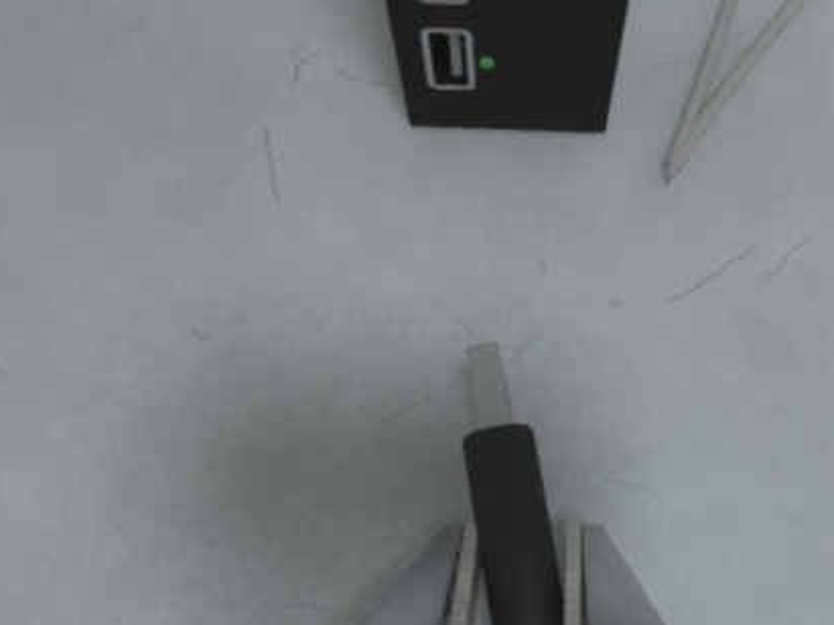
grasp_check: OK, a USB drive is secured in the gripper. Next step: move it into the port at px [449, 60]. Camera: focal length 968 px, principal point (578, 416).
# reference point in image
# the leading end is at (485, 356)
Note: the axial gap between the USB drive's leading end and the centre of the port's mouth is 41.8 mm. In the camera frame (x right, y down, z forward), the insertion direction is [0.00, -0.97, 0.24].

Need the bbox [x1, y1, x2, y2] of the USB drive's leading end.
[464, 340, 504, 371]
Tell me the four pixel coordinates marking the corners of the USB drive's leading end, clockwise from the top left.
(464, 346), (497, 340), (504, 366), (474, 371)
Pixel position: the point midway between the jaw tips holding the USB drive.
(523, 539)
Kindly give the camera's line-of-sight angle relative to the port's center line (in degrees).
56°
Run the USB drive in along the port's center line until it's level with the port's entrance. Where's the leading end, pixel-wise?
(492, 91)
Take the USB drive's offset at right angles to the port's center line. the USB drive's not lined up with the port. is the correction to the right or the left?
to the left
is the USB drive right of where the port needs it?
yes
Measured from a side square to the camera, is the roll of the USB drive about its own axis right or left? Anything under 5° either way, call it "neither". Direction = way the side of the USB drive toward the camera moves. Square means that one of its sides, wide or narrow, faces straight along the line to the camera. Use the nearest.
neither
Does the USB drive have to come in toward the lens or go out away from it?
in
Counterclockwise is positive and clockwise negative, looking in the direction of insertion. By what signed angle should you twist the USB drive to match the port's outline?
-4°
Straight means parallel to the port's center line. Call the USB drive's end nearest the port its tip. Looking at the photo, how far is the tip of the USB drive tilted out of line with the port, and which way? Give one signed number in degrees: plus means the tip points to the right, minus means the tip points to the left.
-11°
